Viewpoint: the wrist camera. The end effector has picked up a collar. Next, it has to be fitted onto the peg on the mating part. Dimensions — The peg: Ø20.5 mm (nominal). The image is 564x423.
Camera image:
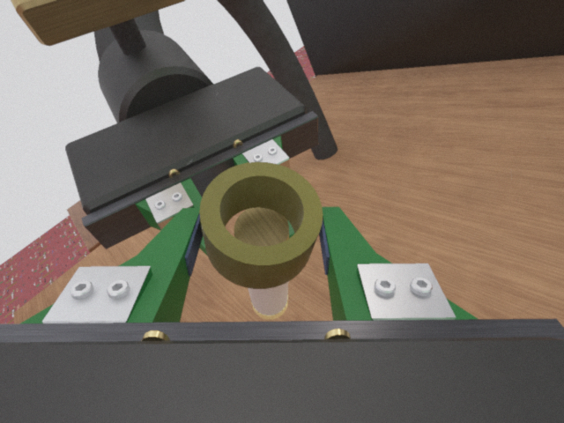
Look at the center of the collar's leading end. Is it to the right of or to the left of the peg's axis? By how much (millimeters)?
1.2 mm left
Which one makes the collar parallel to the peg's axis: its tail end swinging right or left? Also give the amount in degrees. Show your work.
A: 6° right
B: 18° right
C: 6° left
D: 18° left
Leading end at (259, 238)
10 mm back along its center line: (260, 223)
If it were straight, that would be at (257, 225)
The difference has a component of 3.4 px right
At about 3.07 px/mm, that's 3.4 / 3.07 = 1.1 mm
Its tail end leans asin(1.1 / 10) = 6° that way, so its leading end points left
Answer: C
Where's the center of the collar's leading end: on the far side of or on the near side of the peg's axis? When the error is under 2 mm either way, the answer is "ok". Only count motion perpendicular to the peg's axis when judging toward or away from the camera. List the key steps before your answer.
Leading end at (259, 238), peg at (261, 228)
Gap along the axis ≈ 4.8 mm
Pushed straight on, it lands at (260, 243)
Its miss has a component of 14.7 px to the near side
Scale that way ≈ 2.46 px/mm
Offset = 14.7 / 2.46 = 6.0 mm
Answer: Near side
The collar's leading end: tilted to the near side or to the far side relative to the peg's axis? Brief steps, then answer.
Leading end at (259, 238)
10 mm back along its center line: (260, 223)
If it were straight, that would be at (257, 225)
The difference has a component of 1.1 px to the far side
At about 2.71 px/mm, that's 1.1 / 2.71 = 0.4 mm
Its tail end leans asin(0.4 / 10) = 2° that way, so its leading end points to the near side
Answer: Near side
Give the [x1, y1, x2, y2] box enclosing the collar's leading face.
[205, 194, 312, 289]
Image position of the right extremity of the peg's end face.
(288, 225)
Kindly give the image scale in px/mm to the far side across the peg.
2.4
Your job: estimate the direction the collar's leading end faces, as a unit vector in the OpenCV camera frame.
[-0.10, 0.54, 0.84]
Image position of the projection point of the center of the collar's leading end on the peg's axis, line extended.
(260, 222)
